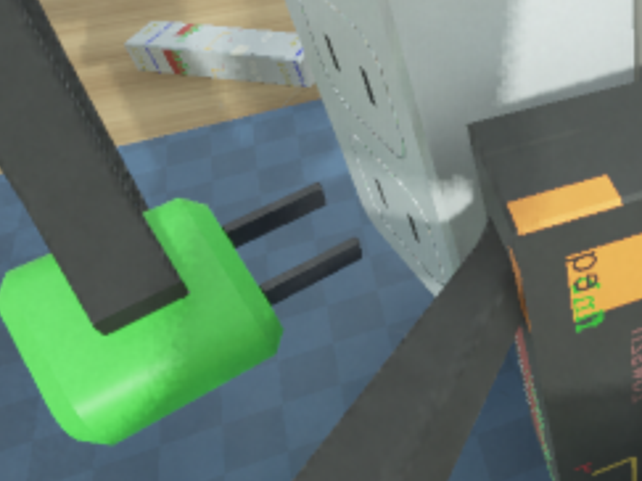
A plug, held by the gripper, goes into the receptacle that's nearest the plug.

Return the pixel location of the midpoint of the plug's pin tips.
(341, 219)
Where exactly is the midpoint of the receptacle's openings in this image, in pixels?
(397, 210)
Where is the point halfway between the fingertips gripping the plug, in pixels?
(165, 332)
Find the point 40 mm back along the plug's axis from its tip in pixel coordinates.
(94, 341)
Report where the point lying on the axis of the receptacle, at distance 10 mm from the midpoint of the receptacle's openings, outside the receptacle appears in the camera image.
(346, 235)
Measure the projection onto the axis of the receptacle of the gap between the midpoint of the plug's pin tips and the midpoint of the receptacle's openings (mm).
9.6 mm
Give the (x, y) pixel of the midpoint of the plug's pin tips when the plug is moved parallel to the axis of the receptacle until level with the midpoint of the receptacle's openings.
(390, 195)
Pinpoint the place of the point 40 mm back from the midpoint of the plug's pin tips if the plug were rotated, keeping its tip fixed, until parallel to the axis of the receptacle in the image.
(94, 341)
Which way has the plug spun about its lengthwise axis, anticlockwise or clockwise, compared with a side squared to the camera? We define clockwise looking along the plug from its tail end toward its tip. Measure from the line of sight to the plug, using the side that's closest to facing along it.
Anticlockwise
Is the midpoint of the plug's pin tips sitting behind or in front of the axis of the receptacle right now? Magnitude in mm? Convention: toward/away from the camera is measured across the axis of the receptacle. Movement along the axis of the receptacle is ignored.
Unclear from this view: somewhere between 10.0 mm in front and 0.0 mm. I'd look again from closer, or from another side.
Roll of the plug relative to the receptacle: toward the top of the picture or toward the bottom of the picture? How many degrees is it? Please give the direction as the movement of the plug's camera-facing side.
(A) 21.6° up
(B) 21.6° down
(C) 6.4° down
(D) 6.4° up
B
